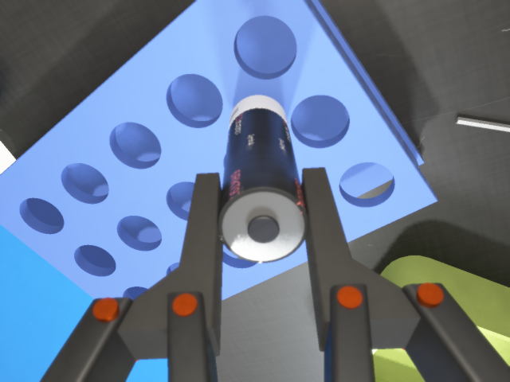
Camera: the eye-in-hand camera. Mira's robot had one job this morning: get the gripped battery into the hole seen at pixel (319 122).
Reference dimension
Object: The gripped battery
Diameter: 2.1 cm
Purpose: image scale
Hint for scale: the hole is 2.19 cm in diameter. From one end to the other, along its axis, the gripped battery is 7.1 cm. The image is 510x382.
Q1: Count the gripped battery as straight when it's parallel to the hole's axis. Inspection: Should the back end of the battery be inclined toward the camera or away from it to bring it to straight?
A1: The back end should be inclined 6° away from the camera.
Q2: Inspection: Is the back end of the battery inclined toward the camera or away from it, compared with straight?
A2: The back end is inclined 6° toward the camera.
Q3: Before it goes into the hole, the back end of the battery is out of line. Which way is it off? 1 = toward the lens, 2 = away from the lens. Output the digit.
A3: 1
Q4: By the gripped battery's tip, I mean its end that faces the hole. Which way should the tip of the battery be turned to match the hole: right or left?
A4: Right
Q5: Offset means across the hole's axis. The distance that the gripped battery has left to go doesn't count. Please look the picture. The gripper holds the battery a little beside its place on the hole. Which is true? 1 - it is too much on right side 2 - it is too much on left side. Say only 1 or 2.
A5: 2
